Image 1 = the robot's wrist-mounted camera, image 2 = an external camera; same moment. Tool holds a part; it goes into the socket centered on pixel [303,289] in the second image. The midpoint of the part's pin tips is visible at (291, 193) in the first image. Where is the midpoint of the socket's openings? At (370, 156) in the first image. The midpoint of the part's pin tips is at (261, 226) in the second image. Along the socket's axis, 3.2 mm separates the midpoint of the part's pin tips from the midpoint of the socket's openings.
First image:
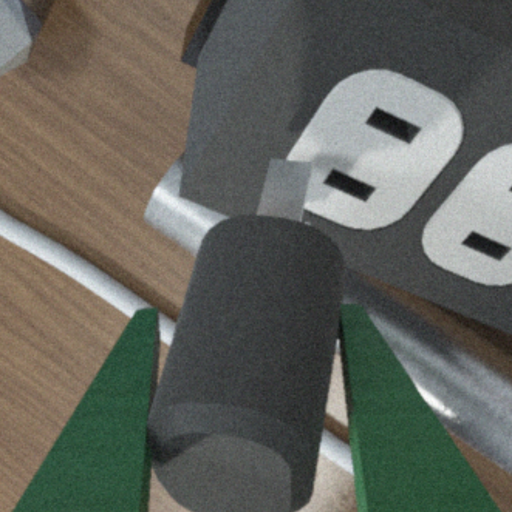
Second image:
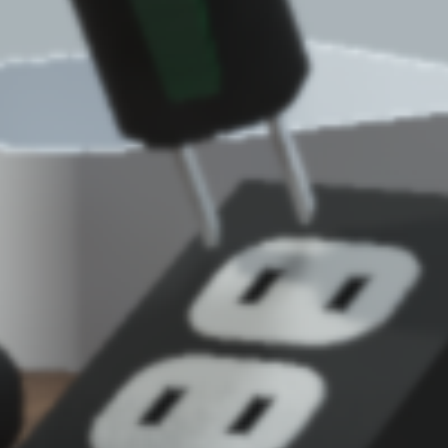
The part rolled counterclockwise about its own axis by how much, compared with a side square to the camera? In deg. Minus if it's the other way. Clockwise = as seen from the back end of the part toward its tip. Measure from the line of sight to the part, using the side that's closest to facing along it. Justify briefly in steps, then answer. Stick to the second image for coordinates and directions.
Across its tip, its midline runs from (208, 241) to (313, 211)
Square to the camera, that would run from (208, 244) to (313, 207)
So it's rolled about 10° clockwise
Answer: -10
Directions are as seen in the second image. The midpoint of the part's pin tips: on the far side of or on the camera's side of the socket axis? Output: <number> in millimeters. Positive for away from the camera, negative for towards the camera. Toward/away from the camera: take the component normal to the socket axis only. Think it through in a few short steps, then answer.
The second image: tip at (261, 226), socket at (303, 289)
The first image: tip at (291, 193), socket at (370, 156)
Let g be the gap along the axis, d the offset away from the second image's camera, and s the offset to the right in the second image
s ≈ -3.1 mm
In the second image it looks 9.3 mm out along the axis: 0.86 g + 0.52 d = 9.3
In the first image it looks -12.8 mm across the axis (right is positive): -1.0 d + 0.01 s = -12.8
Solving: g = 3.1 mm, d = 12.8 mm
Answer: 12.8
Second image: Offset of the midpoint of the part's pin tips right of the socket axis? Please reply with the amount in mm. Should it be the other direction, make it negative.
-3.1
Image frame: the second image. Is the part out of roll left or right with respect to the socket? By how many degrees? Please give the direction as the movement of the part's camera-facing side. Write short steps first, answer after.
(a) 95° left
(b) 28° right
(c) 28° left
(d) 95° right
Across its tip, its midline runs from (208, 241) to (313, 211)
Matched to the socket, that would run from (215, 229) to (306, 222)
So it's rolled about 28° right
Answer: b
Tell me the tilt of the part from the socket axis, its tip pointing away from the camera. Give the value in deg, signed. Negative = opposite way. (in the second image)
-9
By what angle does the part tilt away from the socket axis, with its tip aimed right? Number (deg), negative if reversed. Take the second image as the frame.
4
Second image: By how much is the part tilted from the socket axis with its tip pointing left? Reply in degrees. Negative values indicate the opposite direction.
-4
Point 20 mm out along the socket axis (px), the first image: (378, 239)
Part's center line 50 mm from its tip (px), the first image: (230, 462)
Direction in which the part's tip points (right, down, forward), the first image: [0.19, -0.76, 0.62]
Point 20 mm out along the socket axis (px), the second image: (267, 157)
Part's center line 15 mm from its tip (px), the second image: (224, 122)
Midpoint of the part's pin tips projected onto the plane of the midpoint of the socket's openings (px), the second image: (266, 246)
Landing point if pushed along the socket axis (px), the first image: (291, 181)
